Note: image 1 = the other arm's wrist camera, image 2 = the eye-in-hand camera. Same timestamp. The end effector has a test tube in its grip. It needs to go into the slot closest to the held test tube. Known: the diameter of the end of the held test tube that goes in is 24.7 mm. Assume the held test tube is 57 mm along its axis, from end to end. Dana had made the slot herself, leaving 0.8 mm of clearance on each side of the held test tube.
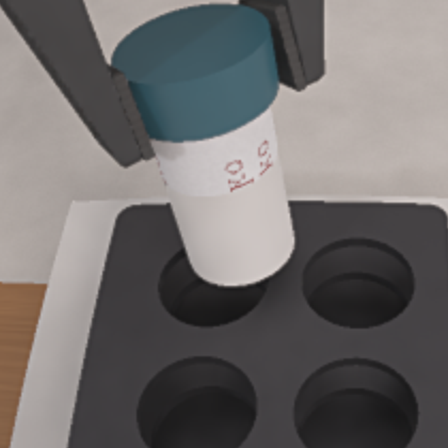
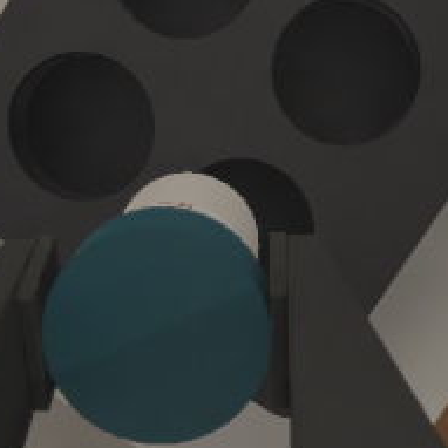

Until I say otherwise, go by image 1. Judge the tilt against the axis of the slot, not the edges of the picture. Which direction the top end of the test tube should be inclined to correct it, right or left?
It should be inclined to the right.
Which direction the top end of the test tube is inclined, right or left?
It is inclined to the left.
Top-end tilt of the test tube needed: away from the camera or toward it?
The top end needs tilting 6° toward the camera.
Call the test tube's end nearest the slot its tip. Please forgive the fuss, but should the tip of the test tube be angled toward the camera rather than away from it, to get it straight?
No
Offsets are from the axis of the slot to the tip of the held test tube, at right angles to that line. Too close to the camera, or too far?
Too far.
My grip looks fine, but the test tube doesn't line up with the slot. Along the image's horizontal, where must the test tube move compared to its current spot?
To the left of it.
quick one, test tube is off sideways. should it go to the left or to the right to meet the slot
to the left
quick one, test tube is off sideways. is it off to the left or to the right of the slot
to the right
